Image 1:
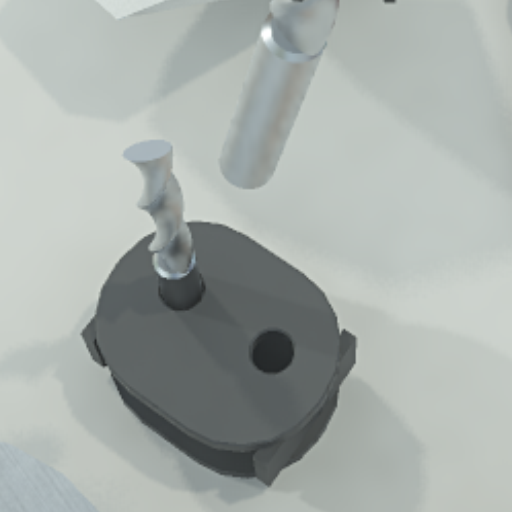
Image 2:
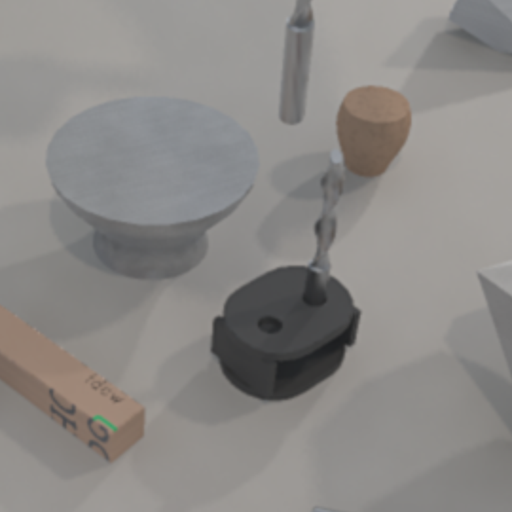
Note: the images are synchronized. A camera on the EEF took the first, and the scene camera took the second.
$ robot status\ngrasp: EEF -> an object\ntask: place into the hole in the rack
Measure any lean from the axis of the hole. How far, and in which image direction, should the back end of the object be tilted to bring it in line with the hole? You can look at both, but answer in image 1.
12° to the left
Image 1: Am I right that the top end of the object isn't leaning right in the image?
No
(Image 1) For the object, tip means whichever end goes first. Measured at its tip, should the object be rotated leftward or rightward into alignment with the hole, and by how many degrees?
Rightward, 12°
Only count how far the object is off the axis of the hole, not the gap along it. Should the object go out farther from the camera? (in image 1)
Yes
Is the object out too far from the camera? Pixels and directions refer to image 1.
No
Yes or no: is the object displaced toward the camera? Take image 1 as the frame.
Yes
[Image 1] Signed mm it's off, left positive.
1 mm
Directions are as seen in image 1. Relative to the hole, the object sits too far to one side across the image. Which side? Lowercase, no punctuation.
left
